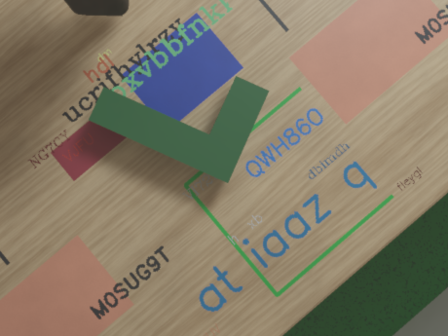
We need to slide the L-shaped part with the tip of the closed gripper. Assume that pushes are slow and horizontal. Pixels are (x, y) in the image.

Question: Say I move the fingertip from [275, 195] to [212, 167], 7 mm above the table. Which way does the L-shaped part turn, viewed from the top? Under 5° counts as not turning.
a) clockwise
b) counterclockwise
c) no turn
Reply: a

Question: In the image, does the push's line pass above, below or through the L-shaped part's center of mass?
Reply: Below it

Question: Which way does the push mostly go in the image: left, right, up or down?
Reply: left
